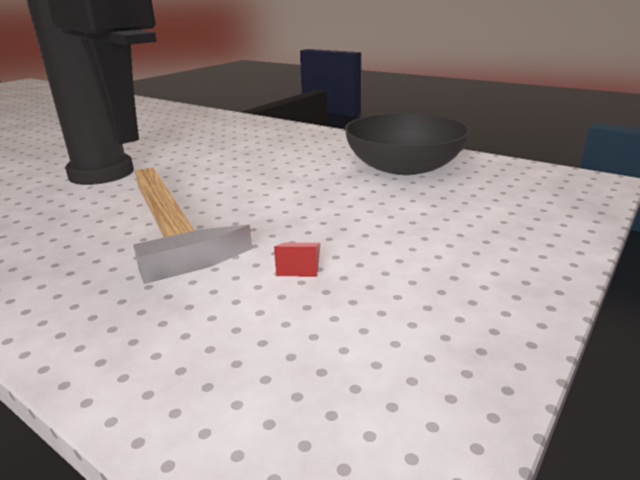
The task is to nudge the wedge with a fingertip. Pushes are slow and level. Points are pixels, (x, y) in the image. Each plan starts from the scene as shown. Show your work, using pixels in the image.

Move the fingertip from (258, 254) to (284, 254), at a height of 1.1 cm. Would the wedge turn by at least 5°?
Center of mass: (298, 254)
The line of the push goes through the center of mass.
That leaves almost no lever to turn it.
Answer: No

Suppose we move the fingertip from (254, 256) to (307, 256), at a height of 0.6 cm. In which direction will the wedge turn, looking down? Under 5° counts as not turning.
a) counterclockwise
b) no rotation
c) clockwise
Center of mass: (298, 254)
Looking along the push, its line passes 0.5 cm left of the center of mass.
Pushing on the left turns it clockwise.
Answer: c
